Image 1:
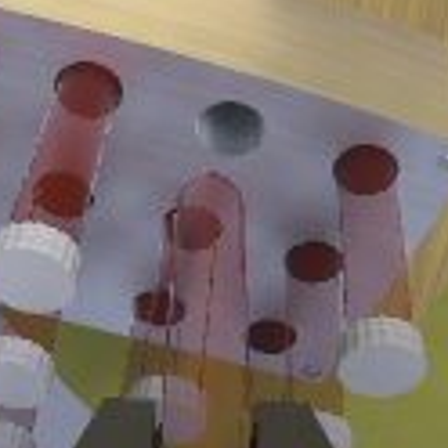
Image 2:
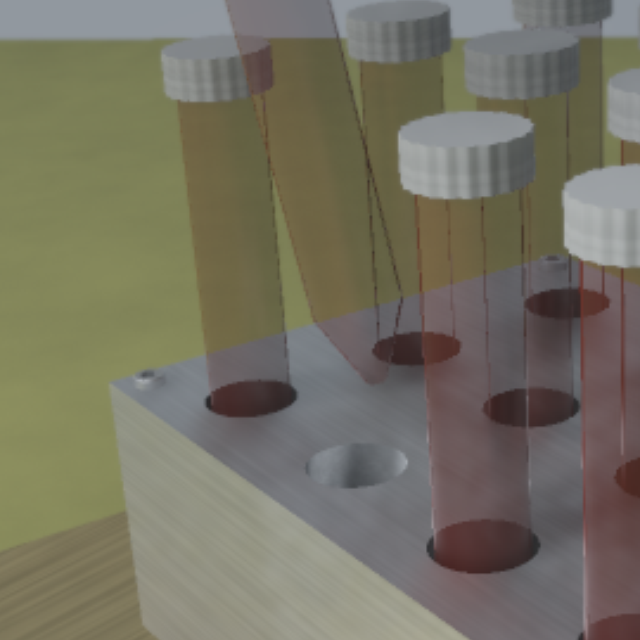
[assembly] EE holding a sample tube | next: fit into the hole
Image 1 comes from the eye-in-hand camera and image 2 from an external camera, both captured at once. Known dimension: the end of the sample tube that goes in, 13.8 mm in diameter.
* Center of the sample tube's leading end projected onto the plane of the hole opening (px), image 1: (215, 135)
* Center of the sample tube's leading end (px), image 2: (376, 378)

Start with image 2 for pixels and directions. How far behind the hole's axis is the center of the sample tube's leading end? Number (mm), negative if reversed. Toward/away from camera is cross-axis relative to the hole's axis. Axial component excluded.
-1
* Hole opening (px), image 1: (230, 129)
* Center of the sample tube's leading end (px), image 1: (210, 175)

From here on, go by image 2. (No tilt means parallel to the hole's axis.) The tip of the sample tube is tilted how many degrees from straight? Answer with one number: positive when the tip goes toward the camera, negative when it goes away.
-5°

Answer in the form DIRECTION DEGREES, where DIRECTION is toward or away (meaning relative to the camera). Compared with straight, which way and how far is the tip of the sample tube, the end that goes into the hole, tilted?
away 5
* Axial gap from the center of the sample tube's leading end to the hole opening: 15 mm
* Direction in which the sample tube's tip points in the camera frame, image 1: [0.04, -0.65, 0.76]
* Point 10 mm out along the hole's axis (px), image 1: (228, 156)
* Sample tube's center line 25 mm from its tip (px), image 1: (209, 238)
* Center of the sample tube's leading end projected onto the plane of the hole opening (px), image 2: (382, 465)

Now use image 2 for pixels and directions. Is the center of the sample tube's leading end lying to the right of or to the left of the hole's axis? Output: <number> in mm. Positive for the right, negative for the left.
+4

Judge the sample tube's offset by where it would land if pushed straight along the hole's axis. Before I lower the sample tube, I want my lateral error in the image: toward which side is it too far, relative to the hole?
The right.
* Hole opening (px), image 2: (356, 465)
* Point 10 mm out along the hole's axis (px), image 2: (351, 406)

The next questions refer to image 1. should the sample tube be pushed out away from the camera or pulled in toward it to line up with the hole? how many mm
pulled in toward the camera, 2 mm

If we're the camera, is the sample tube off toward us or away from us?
away from us
